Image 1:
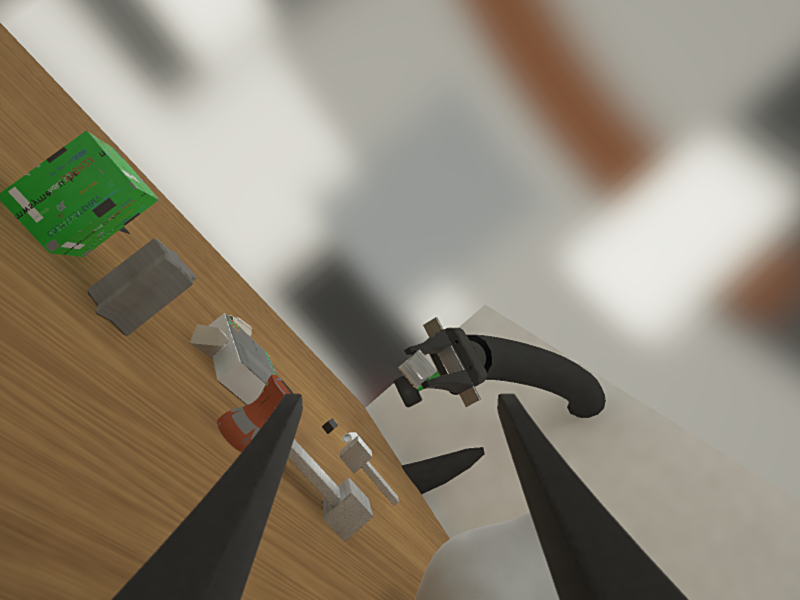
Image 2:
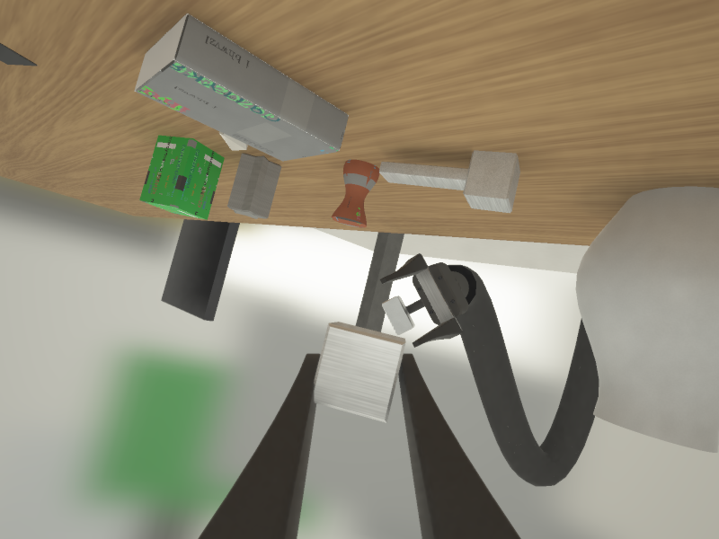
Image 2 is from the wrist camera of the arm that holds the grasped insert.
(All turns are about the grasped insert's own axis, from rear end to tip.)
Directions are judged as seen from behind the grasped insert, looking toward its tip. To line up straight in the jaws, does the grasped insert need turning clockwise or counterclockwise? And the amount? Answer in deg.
Counterclockwise, 13.8 deg

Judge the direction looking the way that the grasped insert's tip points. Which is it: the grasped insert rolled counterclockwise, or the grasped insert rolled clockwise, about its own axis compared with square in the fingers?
Clockwise
